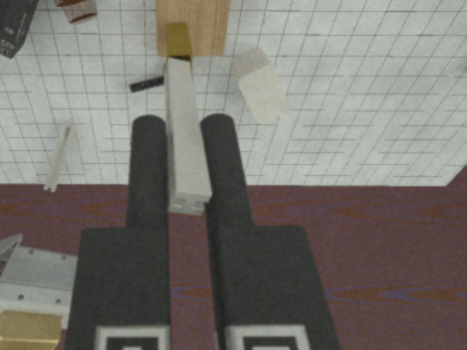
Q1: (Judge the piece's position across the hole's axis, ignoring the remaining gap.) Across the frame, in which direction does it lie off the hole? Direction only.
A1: left
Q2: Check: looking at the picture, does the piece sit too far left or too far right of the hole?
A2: Too far left
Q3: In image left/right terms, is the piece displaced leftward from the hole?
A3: Yes
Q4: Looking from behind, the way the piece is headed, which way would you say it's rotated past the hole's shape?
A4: Clockwise.
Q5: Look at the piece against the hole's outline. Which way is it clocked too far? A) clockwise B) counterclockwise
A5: A
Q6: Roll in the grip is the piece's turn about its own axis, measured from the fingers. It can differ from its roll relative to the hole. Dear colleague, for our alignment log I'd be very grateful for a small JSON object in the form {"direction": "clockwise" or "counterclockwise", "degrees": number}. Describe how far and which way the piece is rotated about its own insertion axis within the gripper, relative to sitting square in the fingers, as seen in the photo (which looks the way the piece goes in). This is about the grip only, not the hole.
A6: {"direction": "clockwise", "degrees": 14}
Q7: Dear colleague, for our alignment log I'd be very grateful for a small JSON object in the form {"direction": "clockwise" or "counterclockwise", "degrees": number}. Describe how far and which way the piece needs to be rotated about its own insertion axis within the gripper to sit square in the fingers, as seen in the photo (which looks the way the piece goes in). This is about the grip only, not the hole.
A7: {"direction": "counterclockwise", "degrees": 14}
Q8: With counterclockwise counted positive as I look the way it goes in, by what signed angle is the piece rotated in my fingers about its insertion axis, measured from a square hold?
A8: -14°
